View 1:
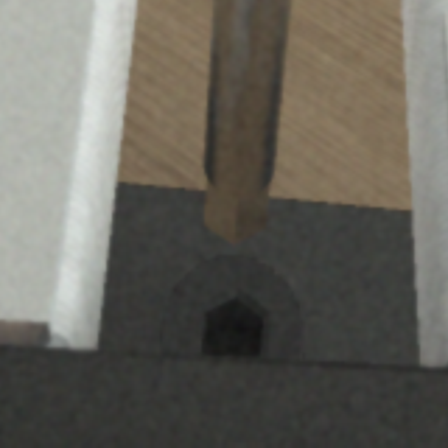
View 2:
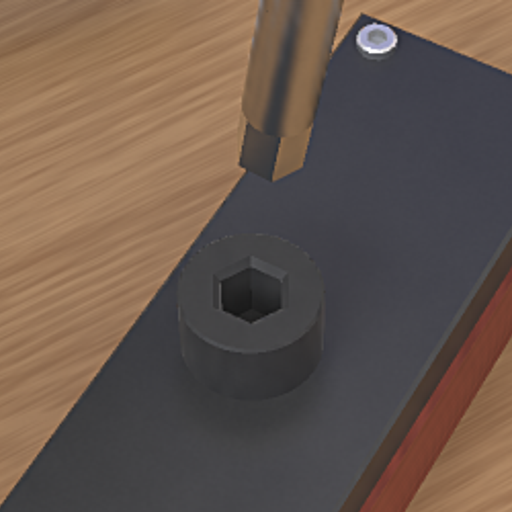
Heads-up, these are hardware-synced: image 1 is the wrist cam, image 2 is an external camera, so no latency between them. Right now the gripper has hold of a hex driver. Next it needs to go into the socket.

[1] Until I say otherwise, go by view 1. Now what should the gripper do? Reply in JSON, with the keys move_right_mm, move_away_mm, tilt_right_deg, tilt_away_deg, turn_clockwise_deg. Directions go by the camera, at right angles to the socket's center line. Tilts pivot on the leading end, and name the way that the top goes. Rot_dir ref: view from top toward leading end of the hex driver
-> {"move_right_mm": -0.3, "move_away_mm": -3.1, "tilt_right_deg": -3, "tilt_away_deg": -9, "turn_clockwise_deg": 3}
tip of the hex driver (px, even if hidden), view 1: [235, 212]
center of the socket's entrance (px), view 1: [232, 332]
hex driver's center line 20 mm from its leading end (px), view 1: [243, 109]
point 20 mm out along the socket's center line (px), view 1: [232, 271]
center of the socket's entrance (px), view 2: [250, 290]
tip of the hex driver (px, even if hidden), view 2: [268, 153]
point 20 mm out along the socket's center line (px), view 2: [248, 195]
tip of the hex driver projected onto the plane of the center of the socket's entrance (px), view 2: [271, 299]
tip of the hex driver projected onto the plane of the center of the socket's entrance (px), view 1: [234, 306]
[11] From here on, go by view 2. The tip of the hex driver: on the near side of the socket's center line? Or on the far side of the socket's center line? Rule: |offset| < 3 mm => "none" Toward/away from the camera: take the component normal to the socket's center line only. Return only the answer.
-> none
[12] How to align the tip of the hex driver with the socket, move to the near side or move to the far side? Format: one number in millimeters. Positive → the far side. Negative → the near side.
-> 1.6
